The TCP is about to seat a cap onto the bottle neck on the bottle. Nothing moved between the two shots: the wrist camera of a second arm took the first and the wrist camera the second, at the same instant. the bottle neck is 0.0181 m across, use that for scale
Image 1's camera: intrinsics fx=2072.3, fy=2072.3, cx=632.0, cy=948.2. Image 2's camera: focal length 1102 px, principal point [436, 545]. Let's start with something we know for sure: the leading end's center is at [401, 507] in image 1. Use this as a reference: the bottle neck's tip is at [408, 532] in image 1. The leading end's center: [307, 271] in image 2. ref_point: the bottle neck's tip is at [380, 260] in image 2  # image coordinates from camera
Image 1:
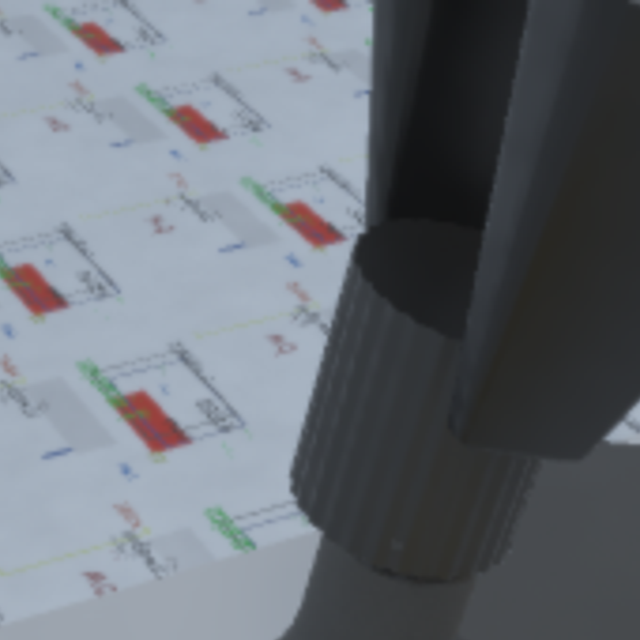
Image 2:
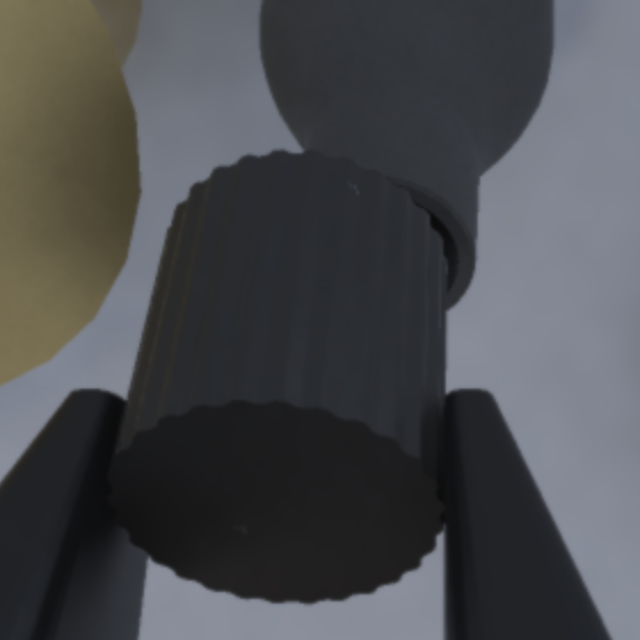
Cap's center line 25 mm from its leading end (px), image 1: [469, 300]
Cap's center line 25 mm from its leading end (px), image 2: [280, 496]
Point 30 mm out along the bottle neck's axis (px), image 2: [350, 507]
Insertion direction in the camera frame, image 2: [0.05, -0.80, 0.59]
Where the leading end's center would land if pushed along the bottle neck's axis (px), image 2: [317, 217]
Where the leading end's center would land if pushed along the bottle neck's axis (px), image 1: [383, 563]

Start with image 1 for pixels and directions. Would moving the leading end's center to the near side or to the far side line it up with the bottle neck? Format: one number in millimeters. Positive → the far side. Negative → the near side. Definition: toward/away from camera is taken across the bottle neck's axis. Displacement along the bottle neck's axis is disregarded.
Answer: 7.2

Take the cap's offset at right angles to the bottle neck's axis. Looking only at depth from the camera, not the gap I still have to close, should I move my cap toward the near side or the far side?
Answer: Toward the far side.

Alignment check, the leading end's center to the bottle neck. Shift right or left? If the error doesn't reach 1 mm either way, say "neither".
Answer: Right

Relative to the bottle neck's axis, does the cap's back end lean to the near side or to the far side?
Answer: Far side

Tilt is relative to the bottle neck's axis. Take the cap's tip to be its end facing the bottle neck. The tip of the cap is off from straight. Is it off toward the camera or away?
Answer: toward

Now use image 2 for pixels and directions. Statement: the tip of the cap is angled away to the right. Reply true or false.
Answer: false

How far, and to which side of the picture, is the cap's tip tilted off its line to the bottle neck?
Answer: 2° to the left
